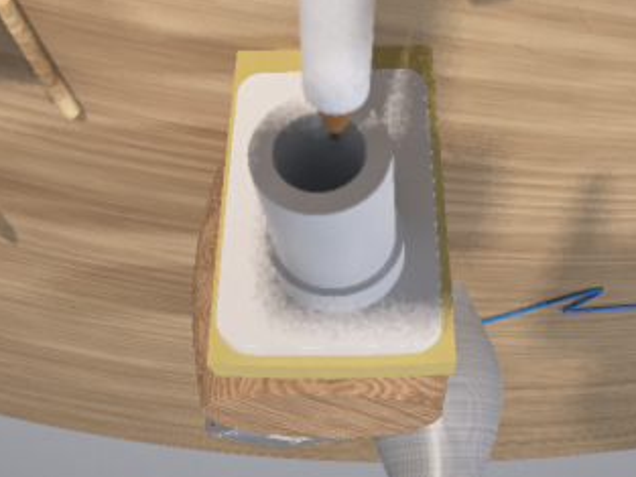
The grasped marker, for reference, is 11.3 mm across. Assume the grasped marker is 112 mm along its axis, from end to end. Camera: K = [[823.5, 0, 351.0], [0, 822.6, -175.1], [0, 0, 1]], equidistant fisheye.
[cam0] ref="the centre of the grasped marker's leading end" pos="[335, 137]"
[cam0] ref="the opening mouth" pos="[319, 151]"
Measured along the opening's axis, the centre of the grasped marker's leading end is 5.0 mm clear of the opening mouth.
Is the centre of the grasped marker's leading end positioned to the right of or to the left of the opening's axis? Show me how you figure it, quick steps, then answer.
Leading end at [335, 137], opening at [319, 151]
Gap along the axis ≈ 5.0 mm
Pushed straight in, it lands at [337, 150]
Its miss has a component of 17.7 px to the right
Scale that way ≈ 5.33 px/mm
Offset = 17.7 / 5.33 = 3.3 mm
So: Right

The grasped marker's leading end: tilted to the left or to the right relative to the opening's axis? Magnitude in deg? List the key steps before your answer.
Leading end at [335, 137]
30 mm back along its center line: [336, 38]
If it were straight, that would be at [321, 38]
The difference has a component of 15.0 px to the right
At about 6.43 px/mm, that's 15.0 / 6.43 = 2.3 mm
Its tail end leans asin(2.3 / 30) = 4° that way, so its leading end points to the left
So: 4° left

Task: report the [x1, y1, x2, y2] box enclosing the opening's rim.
[272, 112, 366, 192]

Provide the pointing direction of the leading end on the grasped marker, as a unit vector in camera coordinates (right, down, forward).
[-0.02, 0.80, 0.60]
